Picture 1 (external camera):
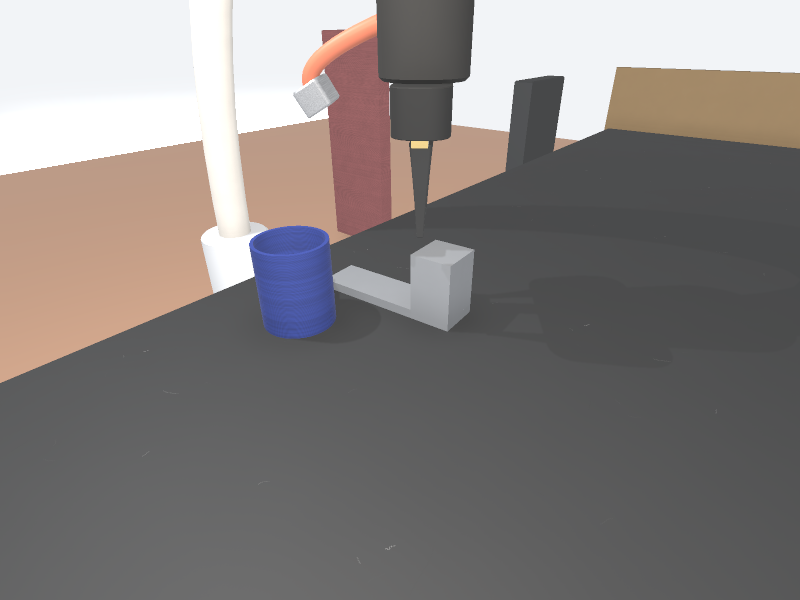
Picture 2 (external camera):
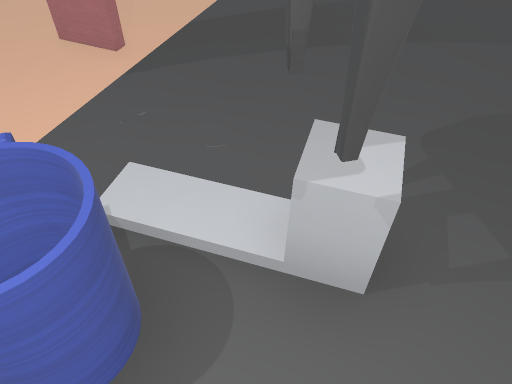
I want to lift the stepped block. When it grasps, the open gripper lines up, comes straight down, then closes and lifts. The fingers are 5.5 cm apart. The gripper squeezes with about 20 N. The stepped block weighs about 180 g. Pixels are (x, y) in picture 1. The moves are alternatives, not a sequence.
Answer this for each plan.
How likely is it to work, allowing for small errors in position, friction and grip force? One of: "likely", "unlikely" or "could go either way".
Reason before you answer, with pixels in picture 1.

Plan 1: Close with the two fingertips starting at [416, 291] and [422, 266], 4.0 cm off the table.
Way in: clear.
The fingers overlap it by 3.1 cm from their tips.
They meet a corner or a slope.
That's too steep for friction to hold.
Answer: unlikely

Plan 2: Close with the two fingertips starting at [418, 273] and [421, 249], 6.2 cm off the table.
Way in: clear.
The fingers overlap it by 1.0 cm from their tips.
They meet a corner or a slope.
That's too steep for friction to hold.
Answer: unlikely
